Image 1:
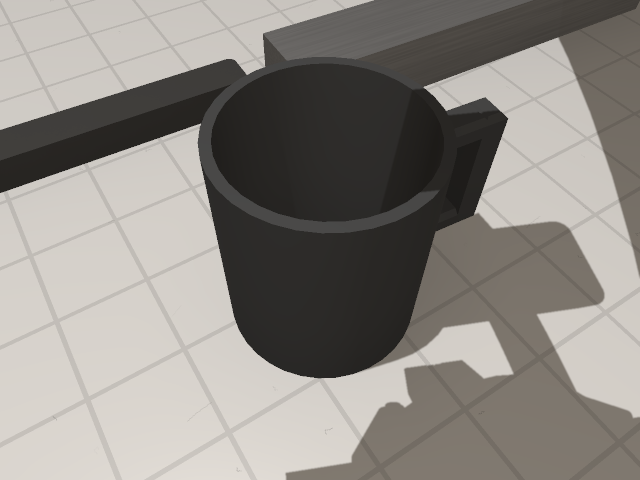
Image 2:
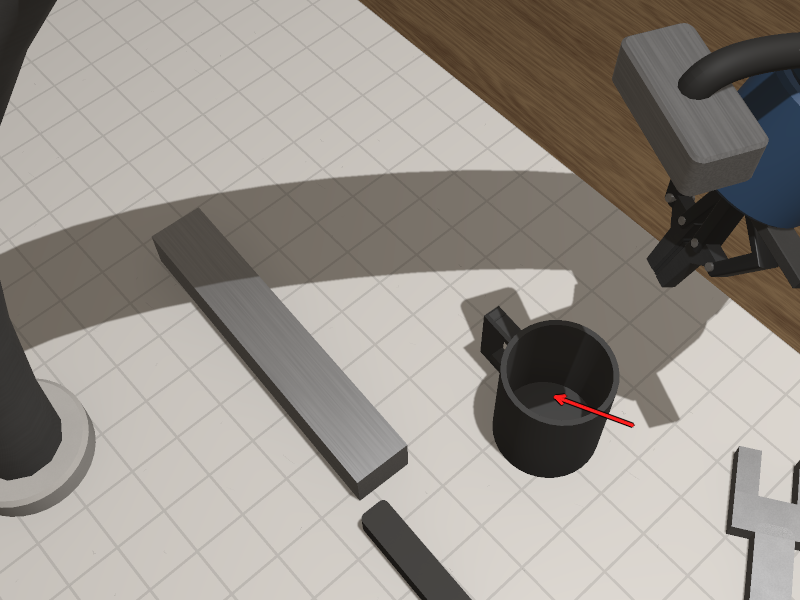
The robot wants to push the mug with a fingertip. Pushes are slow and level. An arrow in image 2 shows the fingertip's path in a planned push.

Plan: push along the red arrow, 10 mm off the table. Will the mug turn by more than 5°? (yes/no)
yes
